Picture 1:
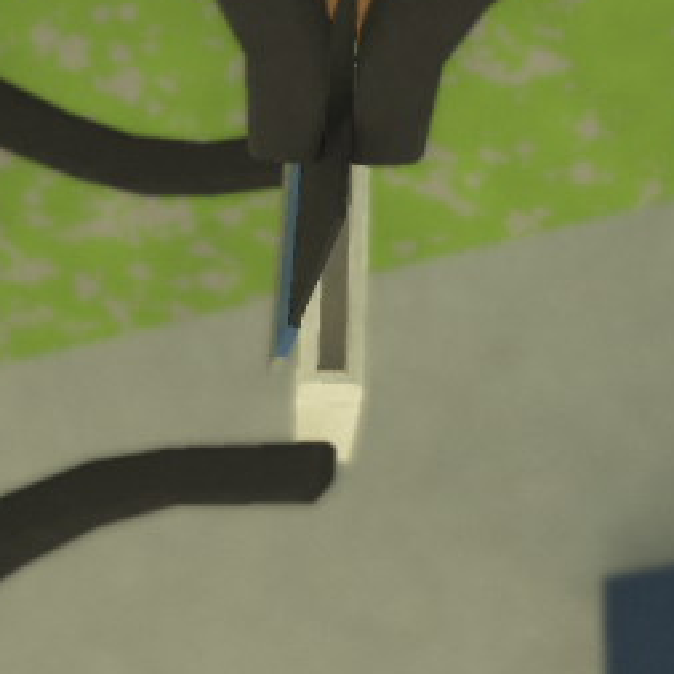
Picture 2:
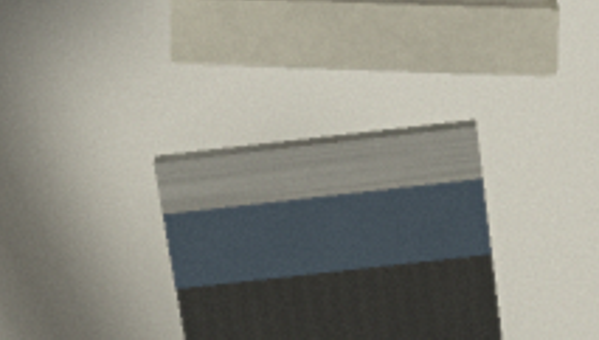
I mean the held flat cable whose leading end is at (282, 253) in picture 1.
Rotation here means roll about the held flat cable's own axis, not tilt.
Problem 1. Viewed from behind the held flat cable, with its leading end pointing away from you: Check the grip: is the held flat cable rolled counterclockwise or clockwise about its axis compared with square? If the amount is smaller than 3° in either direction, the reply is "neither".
neither
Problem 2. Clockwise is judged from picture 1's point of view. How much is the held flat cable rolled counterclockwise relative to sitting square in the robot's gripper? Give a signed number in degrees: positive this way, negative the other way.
-2
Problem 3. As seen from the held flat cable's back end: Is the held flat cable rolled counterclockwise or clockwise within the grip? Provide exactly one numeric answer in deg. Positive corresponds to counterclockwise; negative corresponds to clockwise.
-2
